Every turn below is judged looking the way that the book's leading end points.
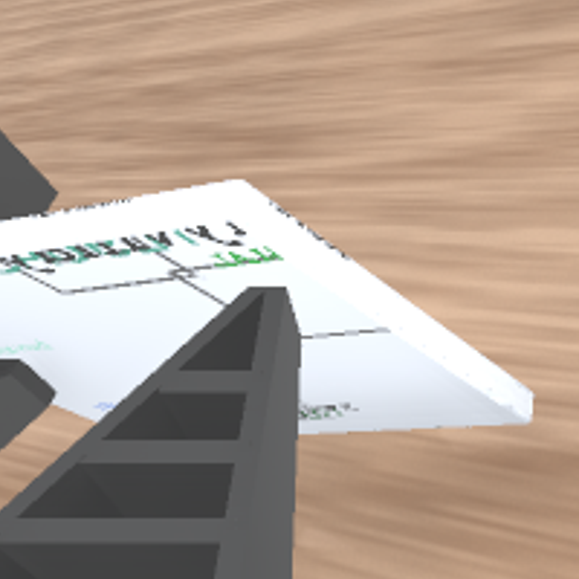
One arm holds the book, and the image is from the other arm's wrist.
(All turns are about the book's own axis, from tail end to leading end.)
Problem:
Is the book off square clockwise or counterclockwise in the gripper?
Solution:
clockwise
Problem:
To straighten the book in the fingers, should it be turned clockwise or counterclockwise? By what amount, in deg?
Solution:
17° counterclockwise
